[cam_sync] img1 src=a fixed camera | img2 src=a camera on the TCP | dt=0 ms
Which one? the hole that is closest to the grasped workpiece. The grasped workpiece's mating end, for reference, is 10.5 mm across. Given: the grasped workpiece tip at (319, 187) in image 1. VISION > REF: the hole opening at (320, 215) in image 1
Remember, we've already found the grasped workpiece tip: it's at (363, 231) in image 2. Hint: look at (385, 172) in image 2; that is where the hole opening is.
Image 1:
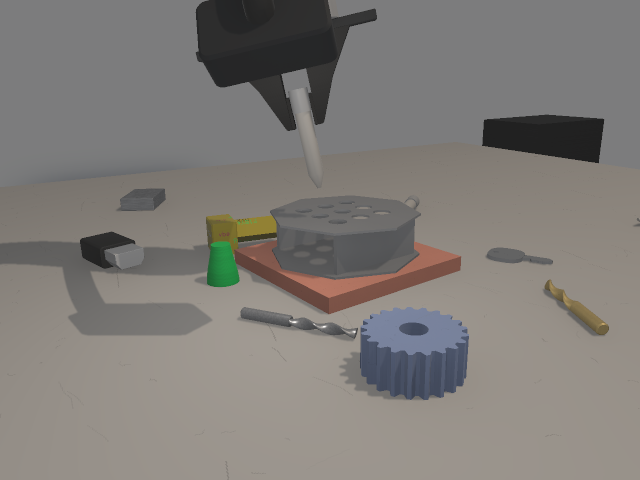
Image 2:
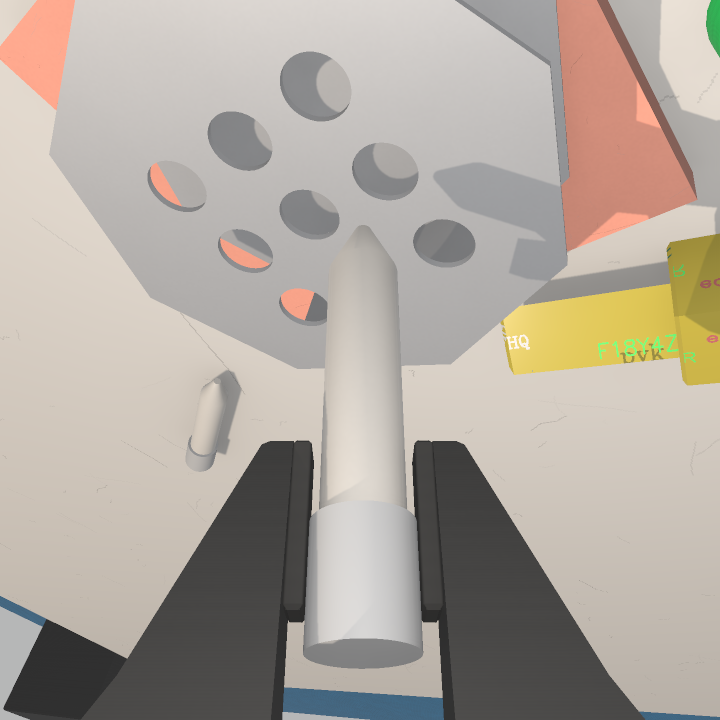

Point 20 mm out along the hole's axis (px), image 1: (319, 187)
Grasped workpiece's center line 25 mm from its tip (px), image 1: (311, 150)
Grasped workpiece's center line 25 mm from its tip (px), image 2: (363, 354)
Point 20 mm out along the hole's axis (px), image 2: (363, 244)
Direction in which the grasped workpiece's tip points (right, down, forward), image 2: [0.00, -0.80, 0.59]
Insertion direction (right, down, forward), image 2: [0.20, -0.77, 0.61]
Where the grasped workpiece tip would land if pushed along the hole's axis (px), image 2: (385, 158)
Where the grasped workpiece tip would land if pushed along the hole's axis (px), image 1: (320, 217)

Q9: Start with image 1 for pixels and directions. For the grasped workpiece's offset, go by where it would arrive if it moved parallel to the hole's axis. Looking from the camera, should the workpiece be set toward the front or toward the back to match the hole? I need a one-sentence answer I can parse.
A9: It should be set toward the back.

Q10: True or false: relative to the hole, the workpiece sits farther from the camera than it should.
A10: False

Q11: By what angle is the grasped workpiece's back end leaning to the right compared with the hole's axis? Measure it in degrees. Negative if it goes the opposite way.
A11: -11

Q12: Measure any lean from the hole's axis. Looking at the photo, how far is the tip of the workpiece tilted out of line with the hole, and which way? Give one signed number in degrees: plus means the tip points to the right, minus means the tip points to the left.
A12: 11°

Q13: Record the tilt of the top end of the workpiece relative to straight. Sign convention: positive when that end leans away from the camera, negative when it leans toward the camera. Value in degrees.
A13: 3°

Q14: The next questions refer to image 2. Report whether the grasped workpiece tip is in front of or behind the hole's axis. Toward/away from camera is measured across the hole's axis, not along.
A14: In front

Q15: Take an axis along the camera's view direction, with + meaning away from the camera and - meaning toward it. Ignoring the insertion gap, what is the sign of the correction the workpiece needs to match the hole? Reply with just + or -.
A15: +
